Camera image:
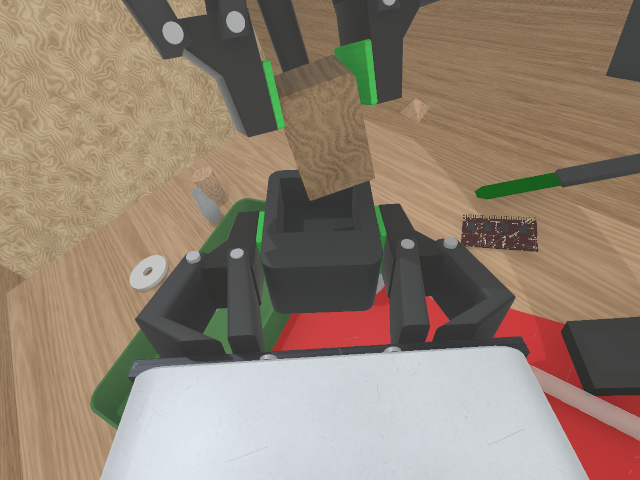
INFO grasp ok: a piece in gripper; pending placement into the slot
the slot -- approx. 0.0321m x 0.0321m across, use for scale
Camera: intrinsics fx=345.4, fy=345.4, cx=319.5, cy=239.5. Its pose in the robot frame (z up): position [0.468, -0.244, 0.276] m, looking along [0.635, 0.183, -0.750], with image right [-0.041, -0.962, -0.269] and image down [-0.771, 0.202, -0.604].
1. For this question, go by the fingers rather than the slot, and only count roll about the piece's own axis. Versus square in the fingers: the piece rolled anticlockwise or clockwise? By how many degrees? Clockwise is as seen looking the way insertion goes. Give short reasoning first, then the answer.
Across its leading end, its midline runs from (307, 184) to (362, 164)
Square in the fingers, that would run from (309, 187) to (360, 162)
So it's rolled about 12° clockwise
Answer: 12 deg clockwise
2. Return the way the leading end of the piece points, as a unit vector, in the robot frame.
[-0.13, 0.01, -0.99]
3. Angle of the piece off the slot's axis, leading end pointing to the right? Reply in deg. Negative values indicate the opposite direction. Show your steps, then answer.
Leading end at (335, 174)
30 mm back along its center line: (313, 98)
If it were straight, that would be at (335, 99)
The difference has a component of 22.3 px to the left
At about 3.1 px/mm, that's 22.3 / 3.1 = 7.2 mm
Its tail end leans asin(7.2 / 30) = 14° that way, so its leading end points to the right
Answer: 14
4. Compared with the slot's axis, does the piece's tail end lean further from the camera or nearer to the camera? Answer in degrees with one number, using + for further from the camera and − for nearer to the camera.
6
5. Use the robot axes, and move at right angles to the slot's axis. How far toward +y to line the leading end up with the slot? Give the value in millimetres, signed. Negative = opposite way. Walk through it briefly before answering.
Move to the right ≈ -7.1 mm, along [-0.04, -0.97, -0.24]
Move further from the camera ≈ -2.9 mm, along [1.00, -0.03, -0.03]
y: -7.1 × -0.97 + -2.9 × -0.03 = 7.0 mm
Answer: 7.0
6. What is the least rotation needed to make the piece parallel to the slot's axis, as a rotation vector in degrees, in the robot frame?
[14, -6, -2]
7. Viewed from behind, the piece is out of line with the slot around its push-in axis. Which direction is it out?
Counterclockwise
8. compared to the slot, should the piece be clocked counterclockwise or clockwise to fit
clockwise
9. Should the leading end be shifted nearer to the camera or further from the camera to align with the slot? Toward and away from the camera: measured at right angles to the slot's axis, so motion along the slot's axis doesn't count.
Nearer
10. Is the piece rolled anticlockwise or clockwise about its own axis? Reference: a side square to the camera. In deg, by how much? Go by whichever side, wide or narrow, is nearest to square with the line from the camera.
5 deg anticlockwise
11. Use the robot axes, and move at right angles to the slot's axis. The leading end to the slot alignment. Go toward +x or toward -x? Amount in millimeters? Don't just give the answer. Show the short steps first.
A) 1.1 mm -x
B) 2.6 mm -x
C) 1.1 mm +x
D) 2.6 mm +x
Move to the right ≈ -7.1 mm, along [-0.04, -0.97, -0.24]
Move further from the camera ≈ -2.9 mm, along [1.00, -0.03, -0.03]
x: -7.1 × -0.04 + -2.9 × 1.0 = -2.6 mm
Answer: B
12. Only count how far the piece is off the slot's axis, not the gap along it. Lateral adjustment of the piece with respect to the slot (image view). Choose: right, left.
Left
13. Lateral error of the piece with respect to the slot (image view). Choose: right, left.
Right
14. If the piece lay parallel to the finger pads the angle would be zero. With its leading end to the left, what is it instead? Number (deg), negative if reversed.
-10
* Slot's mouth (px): (317, 202)
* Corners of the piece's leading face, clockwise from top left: (302, 170), (354, 151), (372, 179), (312, 200)
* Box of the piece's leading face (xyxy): [302, 151, 372, 200]
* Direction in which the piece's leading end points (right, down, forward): [0.26, 0.70, 0.66]
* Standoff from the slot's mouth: 11.4 mm
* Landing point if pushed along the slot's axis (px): (334, 196)
